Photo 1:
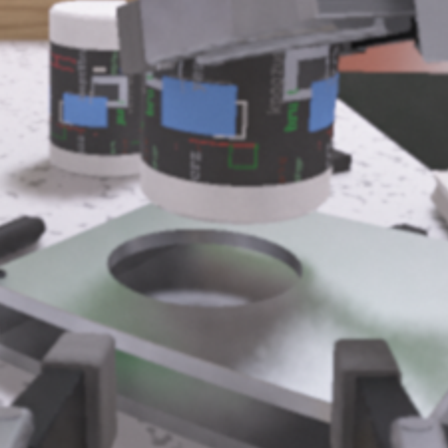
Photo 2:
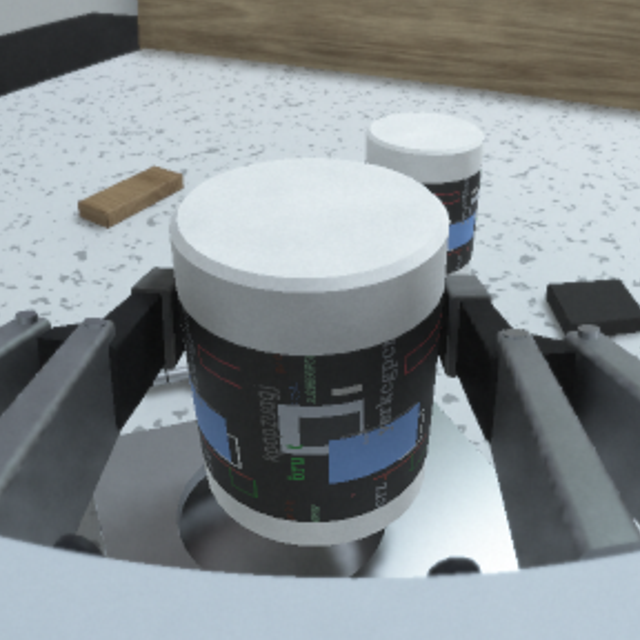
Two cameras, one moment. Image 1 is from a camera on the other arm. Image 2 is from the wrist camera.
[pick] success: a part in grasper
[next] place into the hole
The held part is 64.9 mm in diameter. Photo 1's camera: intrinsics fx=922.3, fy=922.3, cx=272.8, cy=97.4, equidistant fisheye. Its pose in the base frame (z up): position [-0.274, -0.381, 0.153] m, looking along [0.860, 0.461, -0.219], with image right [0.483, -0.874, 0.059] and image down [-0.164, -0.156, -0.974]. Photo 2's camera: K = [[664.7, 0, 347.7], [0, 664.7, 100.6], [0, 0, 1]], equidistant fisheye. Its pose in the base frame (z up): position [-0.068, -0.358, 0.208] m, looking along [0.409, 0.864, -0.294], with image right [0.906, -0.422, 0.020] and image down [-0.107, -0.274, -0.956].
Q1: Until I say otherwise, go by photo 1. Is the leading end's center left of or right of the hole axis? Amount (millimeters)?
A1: Right, 9 mm

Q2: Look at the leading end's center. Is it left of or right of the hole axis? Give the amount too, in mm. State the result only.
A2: Right, 9 mm

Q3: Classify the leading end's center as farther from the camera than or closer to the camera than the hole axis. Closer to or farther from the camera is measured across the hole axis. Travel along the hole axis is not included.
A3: Farther
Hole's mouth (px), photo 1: (204, 263)
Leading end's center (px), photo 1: (234, 192)
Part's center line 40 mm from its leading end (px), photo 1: (239, 78)
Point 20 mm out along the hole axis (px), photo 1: (207, 209)
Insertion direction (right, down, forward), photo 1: [-0.06, 0.97, 0.22]
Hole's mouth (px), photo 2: (281, 510)
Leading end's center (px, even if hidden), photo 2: (315, 464)
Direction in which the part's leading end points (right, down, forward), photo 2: [-0.01, 0.96, 0.30]
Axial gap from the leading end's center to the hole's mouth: 24 mm
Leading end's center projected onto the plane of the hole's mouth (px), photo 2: (316, 511)
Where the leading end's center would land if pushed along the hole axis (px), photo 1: (231, 257)

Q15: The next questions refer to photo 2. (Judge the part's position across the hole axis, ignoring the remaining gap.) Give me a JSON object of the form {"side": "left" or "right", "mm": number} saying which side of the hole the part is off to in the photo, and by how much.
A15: {"side": "right", "mm": 11}

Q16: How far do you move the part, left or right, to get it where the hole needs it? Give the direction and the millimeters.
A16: 11 mm left
